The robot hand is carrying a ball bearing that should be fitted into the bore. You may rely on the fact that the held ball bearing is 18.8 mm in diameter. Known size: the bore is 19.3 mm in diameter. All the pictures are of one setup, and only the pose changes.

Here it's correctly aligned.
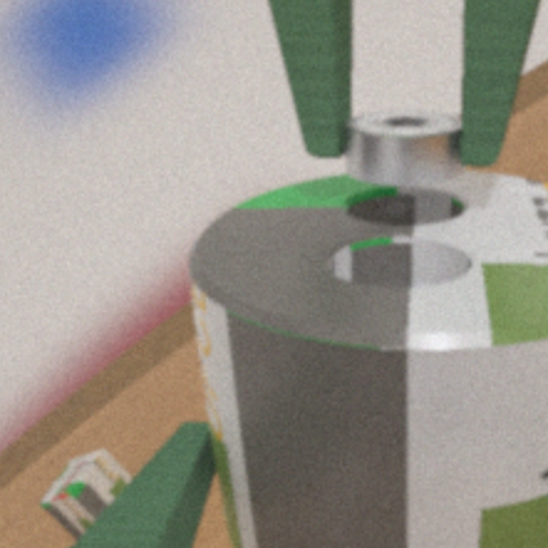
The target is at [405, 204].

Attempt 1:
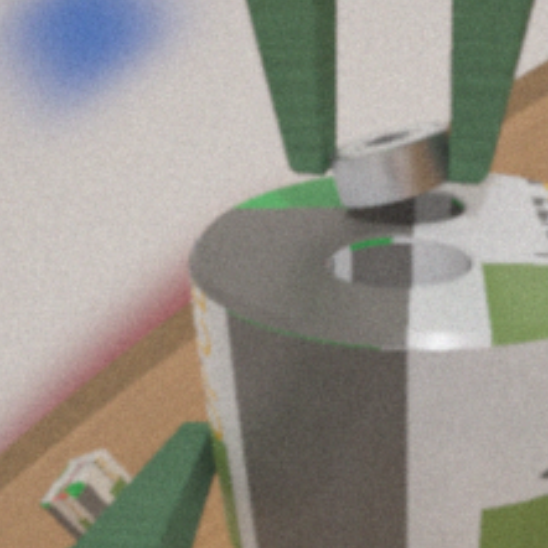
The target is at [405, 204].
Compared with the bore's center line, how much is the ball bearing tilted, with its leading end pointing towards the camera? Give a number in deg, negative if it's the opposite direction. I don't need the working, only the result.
+4
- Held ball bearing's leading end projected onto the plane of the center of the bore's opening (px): [400, 211]

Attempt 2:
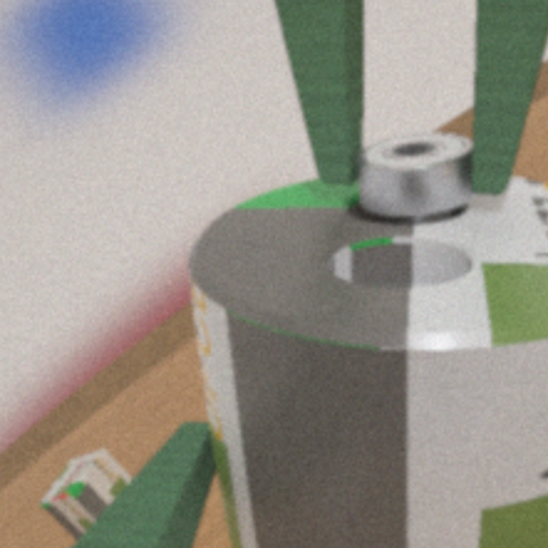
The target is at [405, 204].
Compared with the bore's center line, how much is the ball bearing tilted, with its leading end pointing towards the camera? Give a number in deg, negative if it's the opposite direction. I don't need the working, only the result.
-3
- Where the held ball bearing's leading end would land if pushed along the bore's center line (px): [419, 201]

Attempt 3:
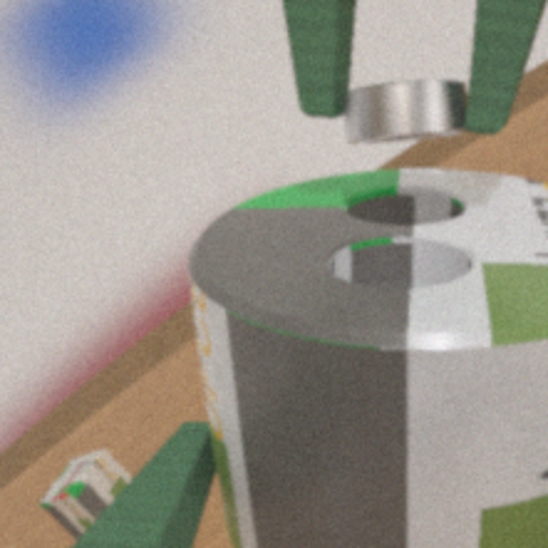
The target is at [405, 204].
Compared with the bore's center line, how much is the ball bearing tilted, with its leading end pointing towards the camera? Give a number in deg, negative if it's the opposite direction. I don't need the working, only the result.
+17
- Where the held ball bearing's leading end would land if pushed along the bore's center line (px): [408, 211]

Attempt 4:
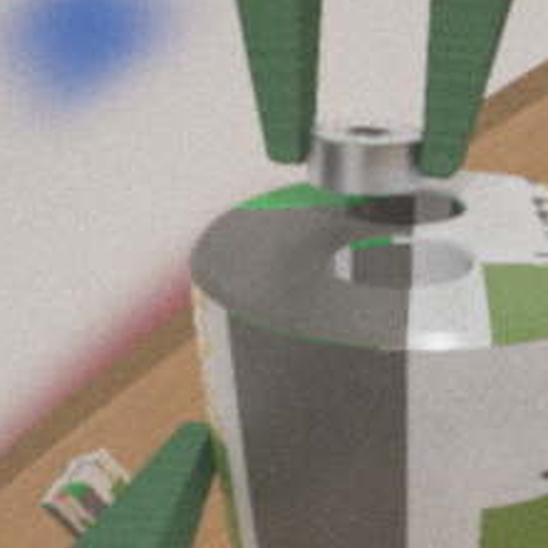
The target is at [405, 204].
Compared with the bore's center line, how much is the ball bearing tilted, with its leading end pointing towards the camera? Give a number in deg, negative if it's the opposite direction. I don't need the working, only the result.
+2
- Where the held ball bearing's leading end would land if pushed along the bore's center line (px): [366, 206]

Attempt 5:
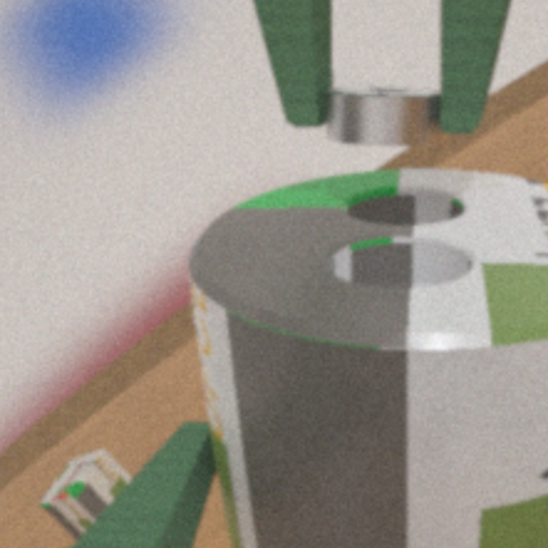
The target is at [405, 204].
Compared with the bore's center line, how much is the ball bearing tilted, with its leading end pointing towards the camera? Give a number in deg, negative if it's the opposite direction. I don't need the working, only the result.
+6
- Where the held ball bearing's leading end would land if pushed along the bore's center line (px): [386, 202]

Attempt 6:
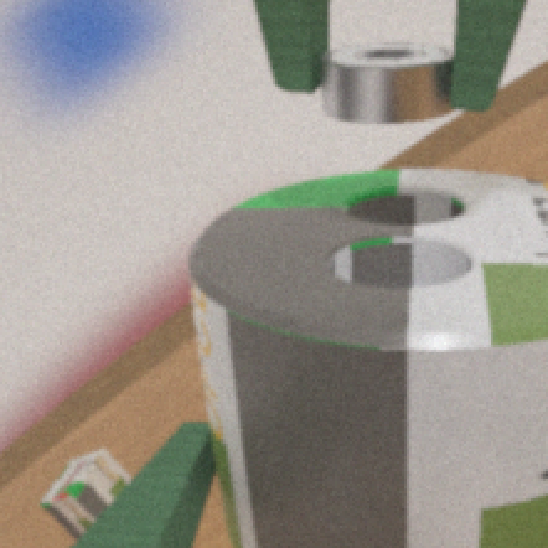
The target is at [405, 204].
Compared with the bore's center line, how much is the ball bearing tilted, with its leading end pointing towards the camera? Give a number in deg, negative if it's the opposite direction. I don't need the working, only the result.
-3
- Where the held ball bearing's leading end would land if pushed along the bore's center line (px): [390, 229]

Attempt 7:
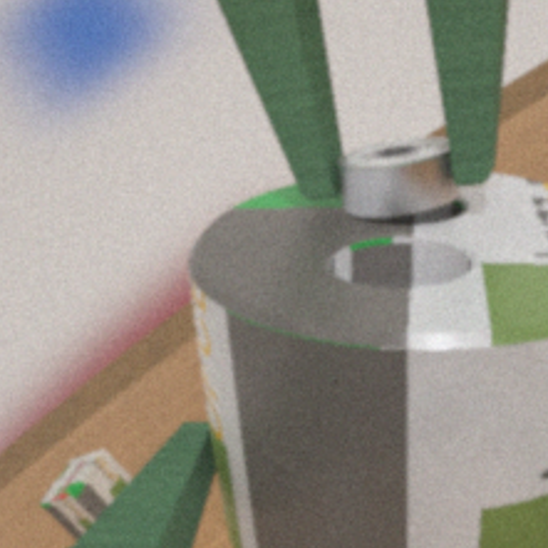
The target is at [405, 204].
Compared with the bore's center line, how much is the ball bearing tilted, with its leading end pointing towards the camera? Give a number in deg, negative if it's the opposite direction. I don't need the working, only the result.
+2
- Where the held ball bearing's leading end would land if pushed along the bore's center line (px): [403, 207]
